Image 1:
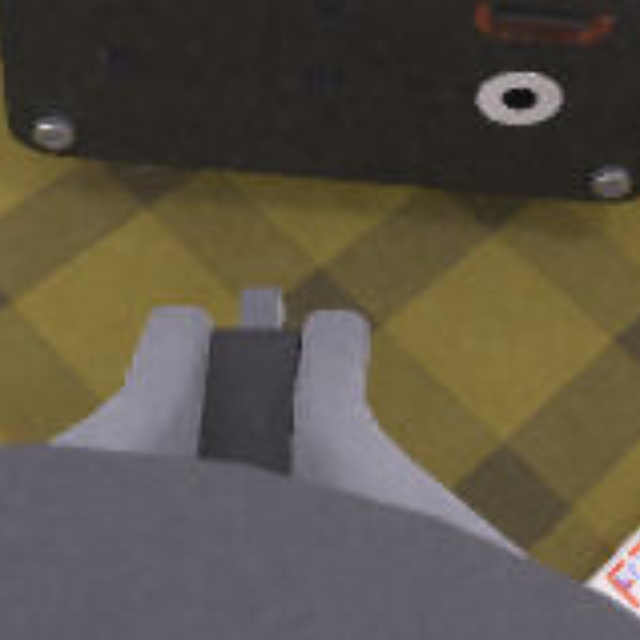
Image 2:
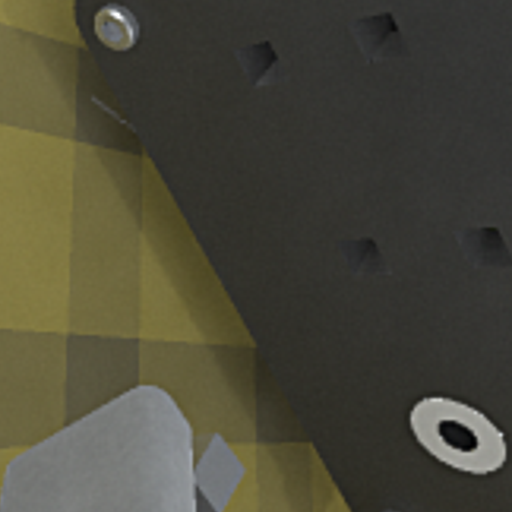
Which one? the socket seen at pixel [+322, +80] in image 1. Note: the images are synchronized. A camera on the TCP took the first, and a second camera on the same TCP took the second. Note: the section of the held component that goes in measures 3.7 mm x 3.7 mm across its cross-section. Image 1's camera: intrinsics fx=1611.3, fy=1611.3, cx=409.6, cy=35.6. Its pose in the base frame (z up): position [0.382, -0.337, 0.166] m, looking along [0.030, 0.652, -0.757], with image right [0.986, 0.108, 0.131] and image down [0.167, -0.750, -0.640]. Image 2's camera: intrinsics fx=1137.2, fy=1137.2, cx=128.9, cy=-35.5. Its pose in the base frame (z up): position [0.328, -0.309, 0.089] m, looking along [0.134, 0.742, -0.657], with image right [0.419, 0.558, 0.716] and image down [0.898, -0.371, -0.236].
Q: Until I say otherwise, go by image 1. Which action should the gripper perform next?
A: Roll the held component 10° clockwise, as seen from its rear end. Shift the held component 5 mm right and 2 mm away from the camera. Then guide it straight in.
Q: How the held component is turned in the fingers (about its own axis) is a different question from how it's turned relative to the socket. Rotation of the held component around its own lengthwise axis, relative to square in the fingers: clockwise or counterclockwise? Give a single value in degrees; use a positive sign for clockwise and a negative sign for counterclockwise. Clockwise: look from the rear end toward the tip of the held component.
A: -4
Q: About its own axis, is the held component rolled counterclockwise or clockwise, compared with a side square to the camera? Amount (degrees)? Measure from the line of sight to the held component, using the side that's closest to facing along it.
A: Unclear from this view: somewhere between 5° clockwise and 40° counterclockwise. I'd look again from closer, or from another side.
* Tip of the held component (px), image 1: (263, 297)
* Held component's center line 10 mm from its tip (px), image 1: (255, 389)
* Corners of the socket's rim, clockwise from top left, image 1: (305, 66), (343, 70), (339, 93), (301, 90)
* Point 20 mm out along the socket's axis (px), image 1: (313, 232)
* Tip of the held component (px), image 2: (215, 452)
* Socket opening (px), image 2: (363, 257)
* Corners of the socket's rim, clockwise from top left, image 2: (335, 241), (372, 238), (391, 274), (354, 276)
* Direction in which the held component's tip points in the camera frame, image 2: [0.52, -0.45, 0.73]
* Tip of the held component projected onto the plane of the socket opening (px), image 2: (356, 217)
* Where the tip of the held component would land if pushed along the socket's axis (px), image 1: (282, 67)
